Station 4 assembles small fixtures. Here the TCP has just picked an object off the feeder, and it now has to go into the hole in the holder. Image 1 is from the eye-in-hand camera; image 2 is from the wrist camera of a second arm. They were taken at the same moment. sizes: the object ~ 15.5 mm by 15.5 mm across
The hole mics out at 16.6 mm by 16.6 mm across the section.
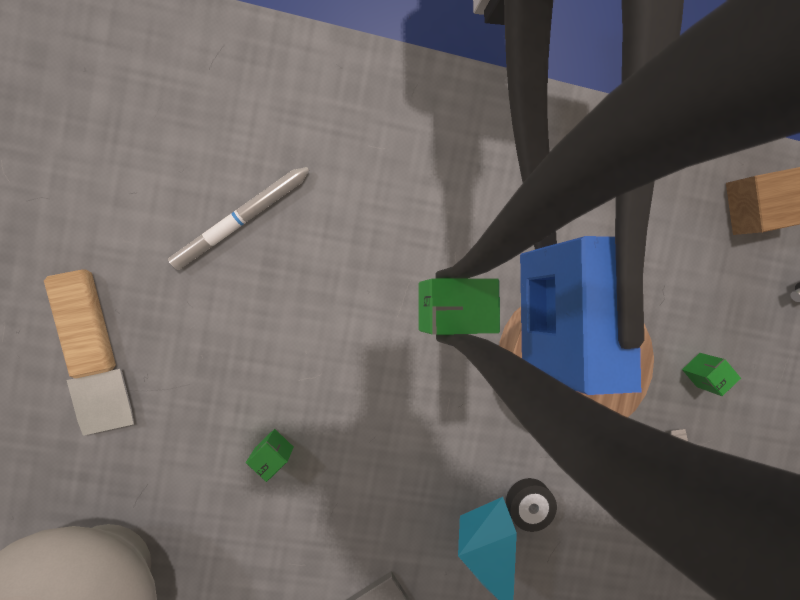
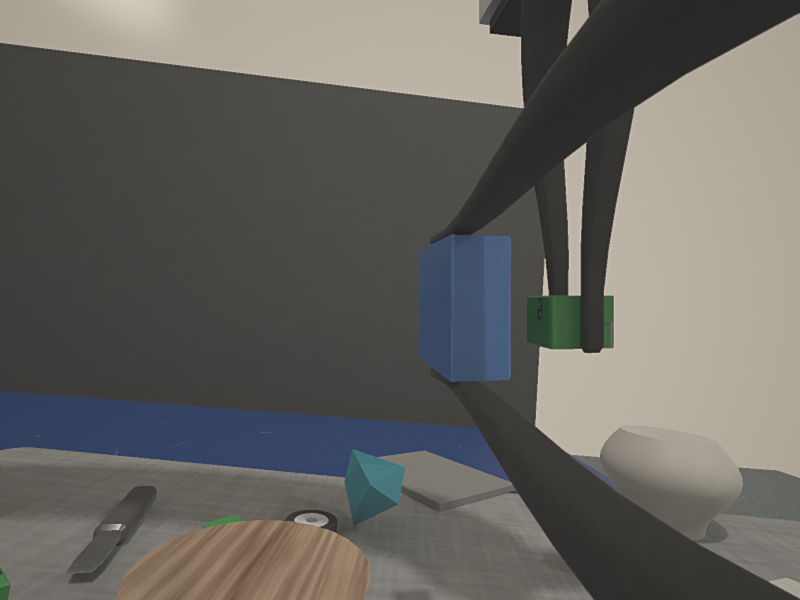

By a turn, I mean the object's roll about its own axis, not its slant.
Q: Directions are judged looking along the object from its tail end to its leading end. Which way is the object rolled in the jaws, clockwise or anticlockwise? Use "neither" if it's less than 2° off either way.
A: neither
